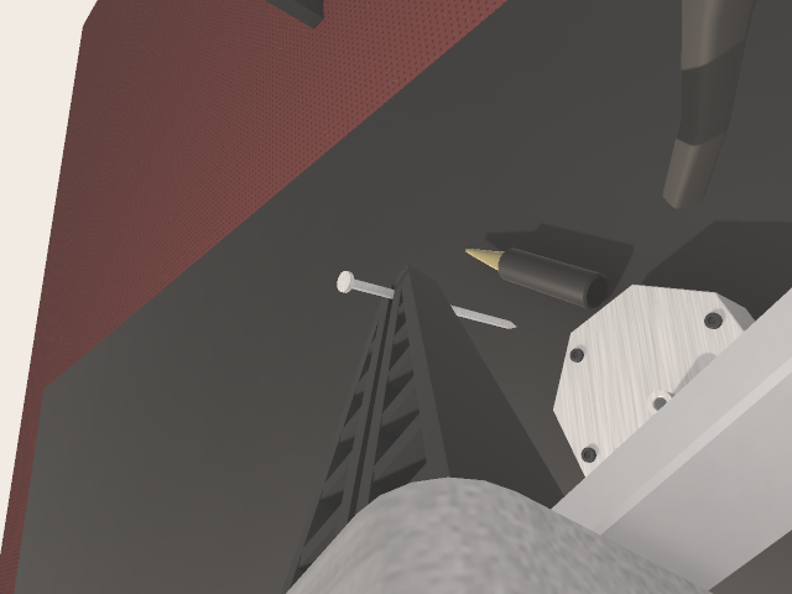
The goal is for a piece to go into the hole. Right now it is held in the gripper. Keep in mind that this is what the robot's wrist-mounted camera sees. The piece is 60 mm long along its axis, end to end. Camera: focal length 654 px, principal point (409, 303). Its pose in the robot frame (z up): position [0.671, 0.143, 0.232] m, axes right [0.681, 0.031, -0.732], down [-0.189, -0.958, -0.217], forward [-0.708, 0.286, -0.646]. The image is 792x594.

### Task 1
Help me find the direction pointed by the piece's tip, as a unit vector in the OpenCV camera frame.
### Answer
[0.73, 0.19, 0.65]

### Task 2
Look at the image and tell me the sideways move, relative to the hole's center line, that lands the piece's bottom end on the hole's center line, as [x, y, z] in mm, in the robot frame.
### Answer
[13.4, -16.2, 0.0]

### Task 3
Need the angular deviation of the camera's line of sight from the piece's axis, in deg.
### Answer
40 degrees

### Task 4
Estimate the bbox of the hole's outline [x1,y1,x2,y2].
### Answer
[653, 396, 666, 410]

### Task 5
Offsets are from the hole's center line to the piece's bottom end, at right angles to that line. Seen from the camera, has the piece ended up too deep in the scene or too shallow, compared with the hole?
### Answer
Too deep

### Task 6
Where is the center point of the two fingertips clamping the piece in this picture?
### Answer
(409, 289)

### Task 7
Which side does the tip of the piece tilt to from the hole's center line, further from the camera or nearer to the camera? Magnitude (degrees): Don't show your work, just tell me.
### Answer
0 degrees

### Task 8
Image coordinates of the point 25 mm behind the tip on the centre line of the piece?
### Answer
(454, 310)

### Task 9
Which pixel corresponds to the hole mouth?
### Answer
(659, 403)

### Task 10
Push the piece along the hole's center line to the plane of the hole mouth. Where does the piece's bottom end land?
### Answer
(617, 358)

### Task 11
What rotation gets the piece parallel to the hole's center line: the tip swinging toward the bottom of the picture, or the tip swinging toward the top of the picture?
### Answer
down

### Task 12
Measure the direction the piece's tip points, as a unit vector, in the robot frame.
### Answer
[0.00, 0.03, -1.00]

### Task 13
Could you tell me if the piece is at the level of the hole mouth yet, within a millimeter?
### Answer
no

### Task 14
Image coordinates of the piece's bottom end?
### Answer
(516, 326)

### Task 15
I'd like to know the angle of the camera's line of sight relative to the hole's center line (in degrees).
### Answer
27 degrees

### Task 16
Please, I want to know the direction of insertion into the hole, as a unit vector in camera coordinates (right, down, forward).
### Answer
[0.73, 0.22, 0.65]

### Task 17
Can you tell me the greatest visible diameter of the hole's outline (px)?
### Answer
14 px

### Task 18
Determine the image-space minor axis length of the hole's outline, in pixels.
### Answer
13 px

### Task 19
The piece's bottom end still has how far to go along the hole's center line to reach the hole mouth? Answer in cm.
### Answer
5.4 cm

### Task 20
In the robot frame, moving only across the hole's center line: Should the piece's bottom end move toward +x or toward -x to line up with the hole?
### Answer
+x
